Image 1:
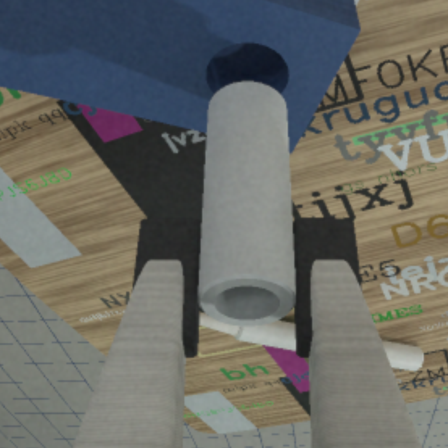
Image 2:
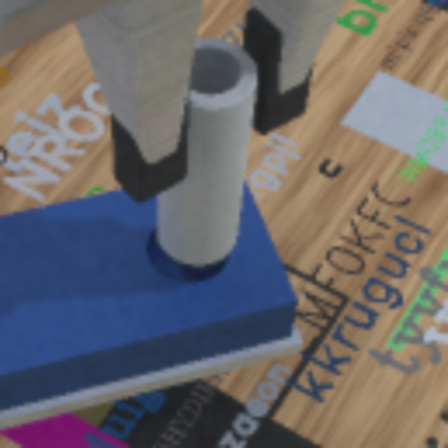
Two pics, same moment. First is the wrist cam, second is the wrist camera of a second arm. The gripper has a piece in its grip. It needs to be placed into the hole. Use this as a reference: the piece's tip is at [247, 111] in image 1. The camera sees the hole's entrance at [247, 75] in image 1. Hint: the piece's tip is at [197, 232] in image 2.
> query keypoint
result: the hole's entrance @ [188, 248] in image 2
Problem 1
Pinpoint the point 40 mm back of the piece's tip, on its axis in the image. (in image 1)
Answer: [247, 273]
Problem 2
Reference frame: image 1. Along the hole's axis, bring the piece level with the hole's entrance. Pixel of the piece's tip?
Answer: [247, 85]
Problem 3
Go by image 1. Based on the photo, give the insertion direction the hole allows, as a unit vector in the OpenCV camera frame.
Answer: [0.00, -0.79, 0.61]
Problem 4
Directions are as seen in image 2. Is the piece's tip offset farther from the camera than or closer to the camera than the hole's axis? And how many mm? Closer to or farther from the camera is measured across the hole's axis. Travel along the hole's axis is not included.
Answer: Closer, 2 mm
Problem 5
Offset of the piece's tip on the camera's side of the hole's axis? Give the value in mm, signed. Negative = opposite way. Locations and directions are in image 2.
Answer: +2
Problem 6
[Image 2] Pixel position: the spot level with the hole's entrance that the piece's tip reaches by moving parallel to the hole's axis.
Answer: [195, 256]
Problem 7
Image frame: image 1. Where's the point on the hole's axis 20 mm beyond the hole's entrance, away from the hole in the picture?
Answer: [247, 141]
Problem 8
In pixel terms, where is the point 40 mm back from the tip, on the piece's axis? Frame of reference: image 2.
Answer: [207, 95]
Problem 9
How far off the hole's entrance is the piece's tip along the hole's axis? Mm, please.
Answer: 8 mm
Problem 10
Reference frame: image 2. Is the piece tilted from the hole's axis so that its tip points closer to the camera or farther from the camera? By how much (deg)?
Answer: Farther, 1°
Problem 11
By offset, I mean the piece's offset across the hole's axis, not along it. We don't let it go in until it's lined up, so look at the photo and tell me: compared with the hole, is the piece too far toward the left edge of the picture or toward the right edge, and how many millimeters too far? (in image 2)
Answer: Toward the right edge, 2 mm
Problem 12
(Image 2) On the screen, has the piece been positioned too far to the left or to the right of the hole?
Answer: It has been positioned too far to the right.
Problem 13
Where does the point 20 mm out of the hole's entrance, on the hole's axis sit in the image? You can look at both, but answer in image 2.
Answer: [191, 187]
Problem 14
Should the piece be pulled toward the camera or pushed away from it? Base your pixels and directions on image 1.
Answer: pulled
